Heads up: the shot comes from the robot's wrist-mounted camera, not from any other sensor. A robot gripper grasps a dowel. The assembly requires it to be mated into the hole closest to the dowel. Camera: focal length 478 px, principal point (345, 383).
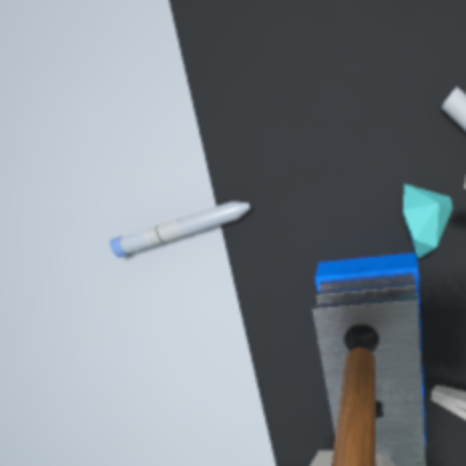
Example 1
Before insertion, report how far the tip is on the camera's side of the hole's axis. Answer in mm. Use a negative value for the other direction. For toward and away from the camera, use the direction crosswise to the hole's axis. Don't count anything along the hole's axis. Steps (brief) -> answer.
Tip at (360, 360), hole at (361, 339)
Gap along the axis ≈ 11.6 mm
Pushed straight in, it lands at (361, 346)
Its miss has a component of 6.8 px away from the camera
Scale that way ≈ 1.97 px/mm
Offset = 6.8 / 1.97 = 3.5 mm
=> -3.5
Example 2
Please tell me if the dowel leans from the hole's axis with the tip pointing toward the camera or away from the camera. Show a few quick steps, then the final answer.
If it were straight, the dowel would be seen about 32° from end-on
It's seen about 27° from end-on
Its tail end leans 32 - 27 = 5° toward the camera, so its tip points away from the camera
=> away
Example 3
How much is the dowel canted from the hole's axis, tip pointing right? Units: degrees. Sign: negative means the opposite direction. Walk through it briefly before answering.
Tip at (360, 360)
50 mm back along its center line: (356, 428)
If it were straight, that would be at (354, 438)
The difference has a component of 0.7 px right
At about 2.97 px/mm, that's 0.7 / 2.97 = 0.2 mm
Its tail end leans asin(0.2 / 50) = 0° that way
=> 0
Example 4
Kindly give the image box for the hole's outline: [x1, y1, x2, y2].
[343, 323, 379, 355]
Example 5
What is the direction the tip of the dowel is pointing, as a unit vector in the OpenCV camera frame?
[0.05, -0.49, 0.87]
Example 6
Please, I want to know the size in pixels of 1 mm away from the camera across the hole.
2.0
